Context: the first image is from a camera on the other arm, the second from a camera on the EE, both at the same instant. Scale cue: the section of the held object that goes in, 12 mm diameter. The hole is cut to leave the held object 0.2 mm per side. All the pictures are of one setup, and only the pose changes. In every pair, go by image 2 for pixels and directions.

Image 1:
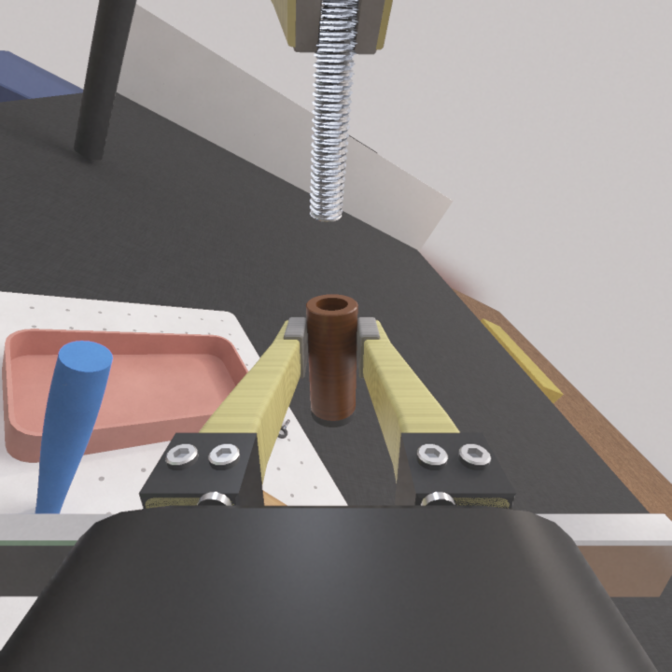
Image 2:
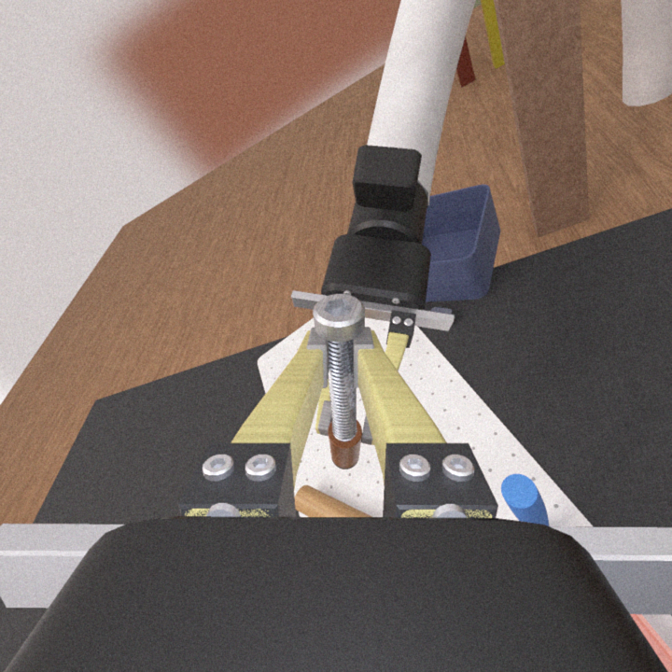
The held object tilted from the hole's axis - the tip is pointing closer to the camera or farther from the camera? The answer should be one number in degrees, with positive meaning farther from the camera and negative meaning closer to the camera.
-16

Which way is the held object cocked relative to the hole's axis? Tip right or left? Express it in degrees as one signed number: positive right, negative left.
+1

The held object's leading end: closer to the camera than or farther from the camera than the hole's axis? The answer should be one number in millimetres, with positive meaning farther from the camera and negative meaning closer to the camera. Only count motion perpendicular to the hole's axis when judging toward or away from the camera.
-10.2

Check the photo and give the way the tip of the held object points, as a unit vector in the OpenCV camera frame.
[0.04, 0.74, 0.67]

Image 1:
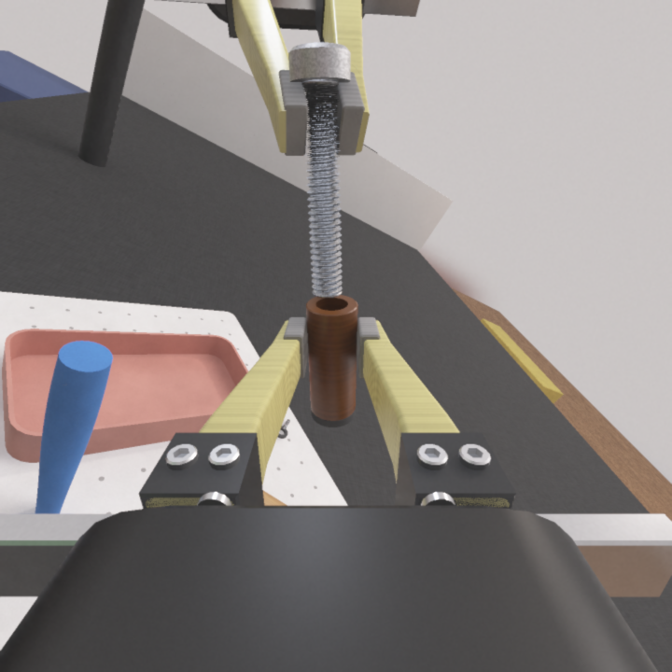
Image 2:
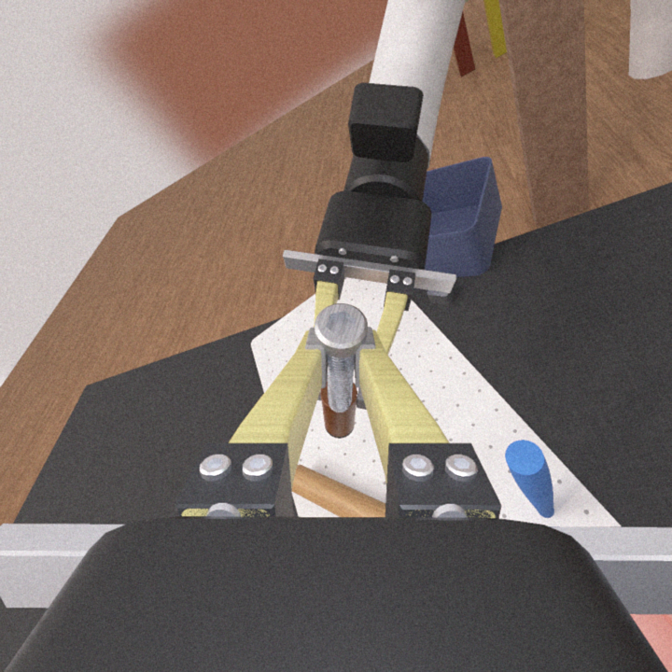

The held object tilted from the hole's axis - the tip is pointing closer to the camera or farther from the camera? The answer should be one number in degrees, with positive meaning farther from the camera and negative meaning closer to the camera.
+1

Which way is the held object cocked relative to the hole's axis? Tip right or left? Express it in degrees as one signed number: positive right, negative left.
-1

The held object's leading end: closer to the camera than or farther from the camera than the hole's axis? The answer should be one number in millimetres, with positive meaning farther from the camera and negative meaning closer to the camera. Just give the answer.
-6.6

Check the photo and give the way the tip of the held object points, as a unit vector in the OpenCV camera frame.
[0.00, 0.50, 0.86]
